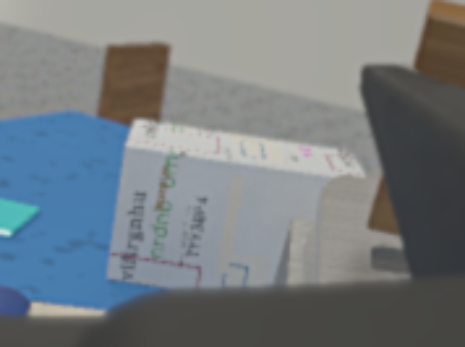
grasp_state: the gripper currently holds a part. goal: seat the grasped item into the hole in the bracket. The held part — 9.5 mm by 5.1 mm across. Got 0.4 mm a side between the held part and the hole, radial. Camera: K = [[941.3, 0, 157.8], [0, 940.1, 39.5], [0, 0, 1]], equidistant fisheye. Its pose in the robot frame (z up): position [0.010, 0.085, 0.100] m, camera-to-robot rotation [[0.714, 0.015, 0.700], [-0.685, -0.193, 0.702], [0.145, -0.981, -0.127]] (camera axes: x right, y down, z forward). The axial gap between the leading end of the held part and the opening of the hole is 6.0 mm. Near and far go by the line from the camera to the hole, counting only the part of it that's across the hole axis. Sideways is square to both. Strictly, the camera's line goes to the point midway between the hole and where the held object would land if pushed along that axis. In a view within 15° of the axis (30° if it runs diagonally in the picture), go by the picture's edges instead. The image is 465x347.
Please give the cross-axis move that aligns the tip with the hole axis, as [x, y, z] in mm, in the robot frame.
[-0.6, -3.8, -2.0]
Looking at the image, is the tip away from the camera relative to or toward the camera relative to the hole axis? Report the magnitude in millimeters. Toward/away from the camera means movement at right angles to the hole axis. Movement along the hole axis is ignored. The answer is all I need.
2.6 mm away
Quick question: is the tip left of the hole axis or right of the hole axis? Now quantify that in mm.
3.5 mm left
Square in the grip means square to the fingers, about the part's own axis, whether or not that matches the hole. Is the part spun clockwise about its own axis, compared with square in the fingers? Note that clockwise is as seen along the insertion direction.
Yes
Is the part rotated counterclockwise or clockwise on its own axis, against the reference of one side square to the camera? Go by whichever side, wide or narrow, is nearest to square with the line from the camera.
Counterclockwise
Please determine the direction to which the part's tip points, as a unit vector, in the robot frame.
[0.45, 0.33, -0.83]
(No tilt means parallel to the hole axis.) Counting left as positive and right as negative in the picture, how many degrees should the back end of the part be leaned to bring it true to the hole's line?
-2.5°
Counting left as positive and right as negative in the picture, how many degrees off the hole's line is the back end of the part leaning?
2.5°
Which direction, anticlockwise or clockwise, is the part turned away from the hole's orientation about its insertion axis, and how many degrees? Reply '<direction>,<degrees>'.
clockwise,8.4
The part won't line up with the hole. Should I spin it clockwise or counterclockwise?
Spin it 8.4° counterclockwise.
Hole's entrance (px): (395, 260)
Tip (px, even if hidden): (391, 226)
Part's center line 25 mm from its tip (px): (420, 138)
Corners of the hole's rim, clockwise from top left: (370, 245), (419, 251), (420, 275), (370, 268)
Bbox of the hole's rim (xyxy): [370, 245, 420, 275]
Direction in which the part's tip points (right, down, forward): [-0.03, 0.76, 0.65]
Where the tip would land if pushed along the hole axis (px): (383, 244)
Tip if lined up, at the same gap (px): (403, 242)
